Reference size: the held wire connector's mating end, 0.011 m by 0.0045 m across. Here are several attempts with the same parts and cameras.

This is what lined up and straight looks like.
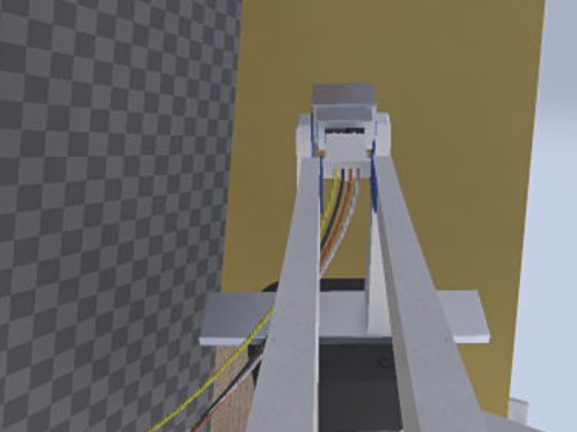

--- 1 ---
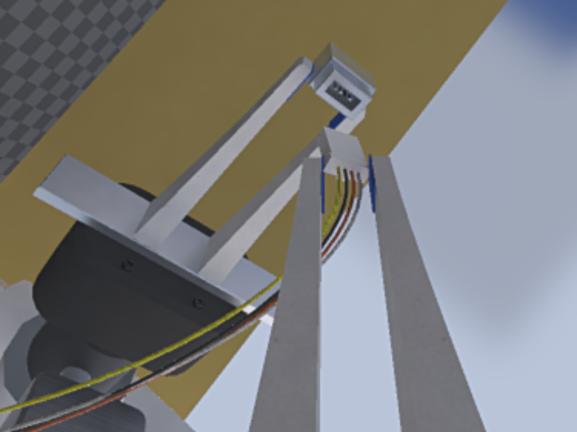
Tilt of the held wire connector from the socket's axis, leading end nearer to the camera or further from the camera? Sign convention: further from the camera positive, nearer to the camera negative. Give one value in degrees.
-8
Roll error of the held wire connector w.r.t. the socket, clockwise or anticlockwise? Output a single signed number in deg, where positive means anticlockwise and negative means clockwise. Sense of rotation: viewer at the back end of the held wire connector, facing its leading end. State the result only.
+14
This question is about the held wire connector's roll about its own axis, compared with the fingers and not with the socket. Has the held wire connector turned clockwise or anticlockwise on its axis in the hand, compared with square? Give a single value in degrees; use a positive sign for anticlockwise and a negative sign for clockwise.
-28
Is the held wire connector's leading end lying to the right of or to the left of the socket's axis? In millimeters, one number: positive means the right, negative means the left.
-4
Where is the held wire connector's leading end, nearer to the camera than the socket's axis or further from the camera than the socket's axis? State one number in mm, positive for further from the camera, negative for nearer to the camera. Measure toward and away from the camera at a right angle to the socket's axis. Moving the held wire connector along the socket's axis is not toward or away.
+3
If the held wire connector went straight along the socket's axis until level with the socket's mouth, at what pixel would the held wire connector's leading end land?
(333,105)

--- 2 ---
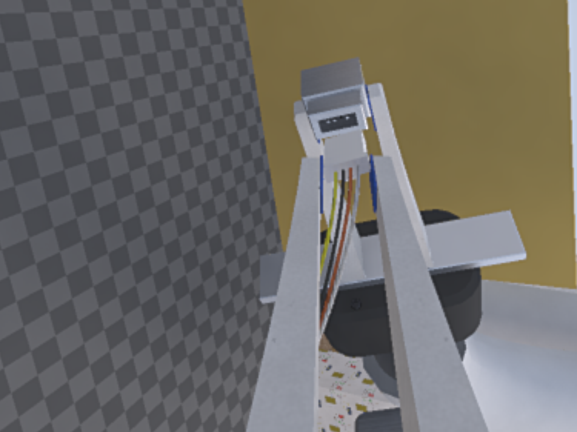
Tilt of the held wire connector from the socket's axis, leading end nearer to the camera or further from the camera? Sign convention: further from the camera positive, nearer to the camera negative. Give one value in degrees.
+11
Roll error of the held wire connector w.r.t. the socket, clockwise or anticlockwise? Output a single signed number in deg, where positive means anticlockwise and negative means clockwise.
+4
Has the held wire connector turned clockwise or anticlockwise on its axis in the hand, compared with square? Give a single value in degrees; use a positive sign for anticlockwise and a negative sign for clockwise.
+17
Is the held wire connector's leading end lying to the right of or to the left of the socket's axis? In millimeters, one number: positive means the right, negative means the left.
+1
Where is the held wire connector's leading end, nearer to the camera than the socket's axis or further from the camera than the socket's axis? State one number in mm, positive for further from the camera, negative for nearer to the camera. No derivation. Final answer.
0
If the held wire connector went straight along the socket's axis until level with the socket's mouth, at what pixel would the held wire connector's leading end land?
(342,121)

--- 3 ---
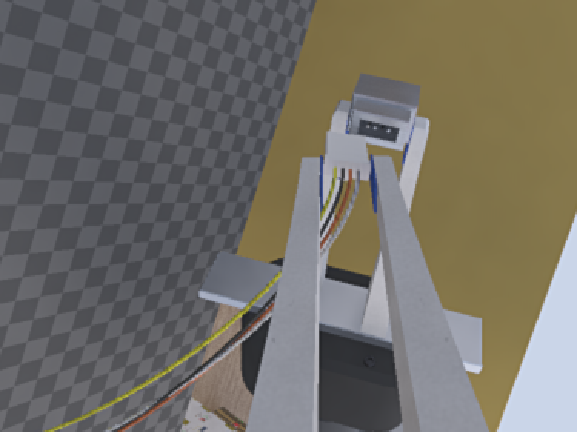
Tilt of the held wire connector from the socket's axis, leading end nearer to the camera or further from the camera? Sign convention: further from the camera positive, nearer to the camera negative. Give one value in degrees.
+3
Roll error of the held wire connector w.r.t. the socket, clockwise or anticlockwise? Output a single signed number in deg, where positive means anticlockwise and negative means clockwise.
-1
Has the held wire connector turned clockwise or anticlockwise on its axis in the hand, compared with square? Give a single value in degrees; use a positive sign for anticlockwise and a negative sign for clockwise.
-10
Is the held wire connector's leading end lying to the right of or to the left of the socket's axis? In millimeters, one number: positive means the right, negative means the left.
-8
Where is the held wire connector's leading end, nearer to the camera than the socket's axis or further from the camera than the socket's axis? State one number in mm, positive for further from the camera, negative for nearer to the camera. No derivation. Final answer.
+4
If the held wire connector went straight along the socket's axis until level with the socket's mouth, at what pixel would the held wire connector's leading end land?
(346,134)

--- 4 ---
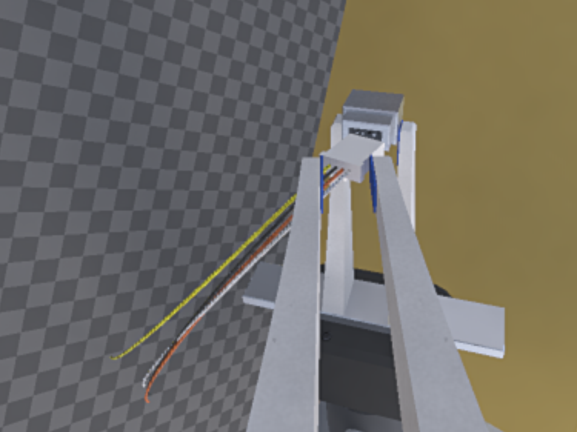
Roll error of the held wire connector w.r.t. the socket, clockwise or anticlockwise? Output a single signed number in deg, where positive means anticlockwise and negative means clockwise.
+1
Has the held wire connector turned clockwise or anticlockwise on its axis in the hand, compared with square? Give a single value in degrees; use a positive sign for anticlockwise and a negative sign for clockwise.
-1
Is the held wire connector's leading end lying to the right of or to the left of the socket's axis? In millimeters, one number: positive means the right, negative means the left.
+2
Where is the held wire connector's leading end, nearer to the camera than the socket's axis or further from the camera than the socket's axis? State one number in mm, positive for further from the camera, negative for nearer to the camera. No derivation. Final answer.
-12
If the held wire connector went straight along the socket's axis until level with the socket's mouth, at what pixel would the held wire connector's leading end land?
(381,108)

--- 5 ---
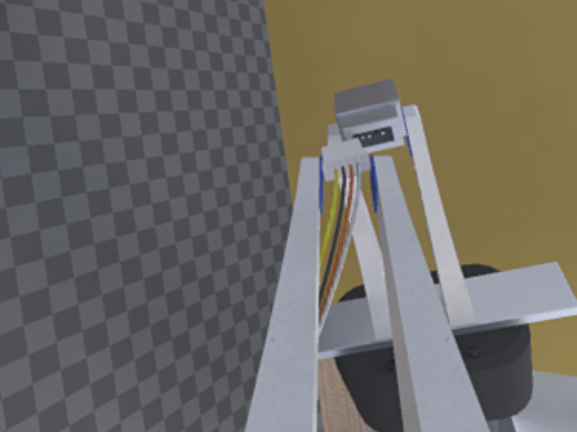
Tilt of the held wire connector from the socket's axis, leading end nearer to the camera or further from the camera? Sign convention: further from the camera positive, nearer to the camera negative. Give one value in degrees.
+14
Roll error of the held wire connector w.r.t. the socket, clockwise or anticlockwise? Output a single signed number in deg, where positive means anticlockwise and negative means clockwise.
-1
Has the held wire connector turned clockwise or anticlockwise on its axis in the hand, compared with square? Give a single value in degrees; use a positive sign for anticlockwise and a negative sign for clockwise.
+14
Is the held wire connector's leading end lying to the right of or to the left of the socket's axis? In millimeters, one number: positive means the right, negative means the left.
-10
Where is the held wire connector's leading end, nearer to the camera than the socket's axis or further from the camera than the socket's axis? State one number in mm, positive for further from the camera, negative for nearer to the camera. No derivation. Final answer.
+2
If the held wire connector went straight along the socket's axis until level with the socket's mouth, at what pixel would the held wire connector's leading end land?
(341,146)
